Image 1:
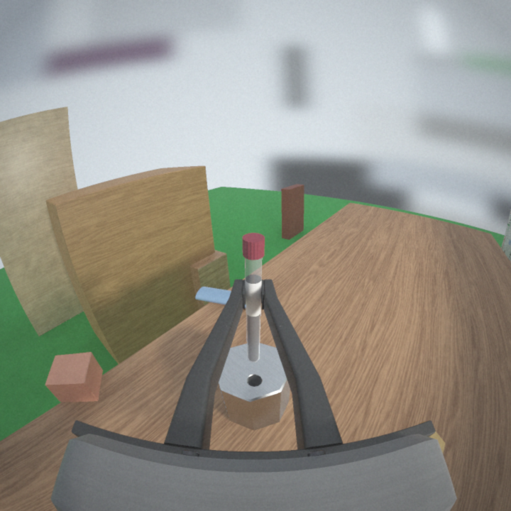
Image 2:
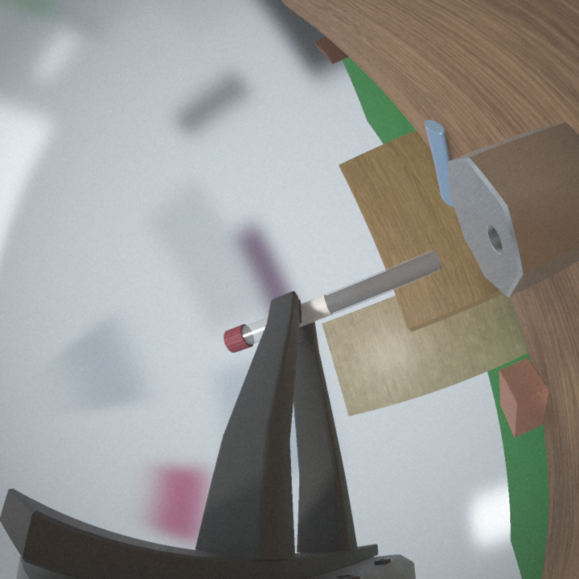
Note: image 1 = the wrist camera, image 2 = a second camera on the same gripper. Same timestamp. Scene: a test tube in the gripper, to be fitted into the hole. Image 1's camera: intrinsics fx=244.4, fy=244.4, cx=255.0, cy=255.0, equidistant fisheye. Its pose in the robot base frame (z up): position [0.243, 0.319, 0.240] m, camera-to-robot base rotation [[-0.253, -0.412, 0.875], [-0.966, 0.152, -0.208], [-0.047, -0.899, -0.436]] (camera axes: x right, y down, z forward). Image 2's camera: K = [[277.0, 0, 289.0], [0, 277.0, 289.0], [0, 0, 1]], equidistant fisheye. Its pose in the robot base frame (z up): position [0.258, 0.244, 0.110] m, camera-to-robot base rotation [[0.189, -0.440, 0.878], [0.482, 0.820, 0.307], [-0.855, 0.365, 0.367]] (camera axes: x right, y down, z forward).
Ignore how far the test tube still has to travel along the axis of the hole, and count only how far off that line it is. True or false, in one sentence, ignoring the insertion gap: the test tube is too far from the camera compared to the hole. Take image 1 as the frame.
True, it is too far from the camera.
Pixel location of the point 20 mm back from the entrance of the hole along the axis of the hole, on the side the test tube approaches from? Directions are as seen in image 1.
(253, 366)
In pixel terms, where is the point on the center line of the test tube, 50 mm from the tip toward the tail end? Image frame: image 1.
(253, 312)
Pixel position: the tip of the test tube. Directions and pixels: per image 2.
(437, 259)
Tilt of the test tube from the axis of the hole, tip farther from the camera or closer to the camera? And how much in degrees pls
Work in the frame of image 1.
farther, 4 degrees
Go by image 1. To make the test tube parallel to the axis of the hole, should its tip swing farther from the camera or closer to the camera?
closer
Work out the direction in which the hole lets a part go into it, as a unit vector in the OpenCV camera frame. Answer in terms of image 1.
[0.05, 0.90, 0.44]
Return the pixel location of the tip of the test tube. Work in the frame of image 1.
(253, 358)
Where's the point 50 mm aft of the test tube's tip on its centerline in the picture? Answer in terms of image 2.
(330, 303)
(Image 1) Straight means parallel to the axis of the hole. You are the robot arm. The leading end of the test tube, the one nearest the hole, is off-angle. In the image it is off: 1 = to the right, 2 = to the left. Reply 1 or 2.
2
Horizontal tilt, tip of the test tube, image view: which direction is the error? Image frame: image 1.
Left
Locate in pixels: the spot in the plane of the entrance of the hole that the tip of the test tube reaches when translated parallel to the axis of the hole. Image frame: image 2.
(491, 236)
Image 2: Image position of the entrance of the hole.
(494, 239)
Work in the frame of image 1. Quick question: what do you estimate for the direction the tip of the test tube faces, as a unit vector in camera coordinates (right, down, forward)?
[-0.01, 0.87, 0.50]
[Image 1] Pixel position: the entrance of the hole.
(254, 380)
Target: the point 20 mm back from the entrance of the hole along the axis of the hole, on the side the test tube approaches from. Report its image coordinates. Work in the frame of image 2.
(455, 256)
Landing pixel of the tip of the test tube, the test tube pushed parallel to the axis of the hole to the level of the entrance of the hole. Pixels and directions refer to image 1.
(255, 378)
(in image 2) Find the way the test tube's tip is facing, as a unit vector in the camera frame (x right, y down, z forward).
[0.88, -0.37, -0.28]
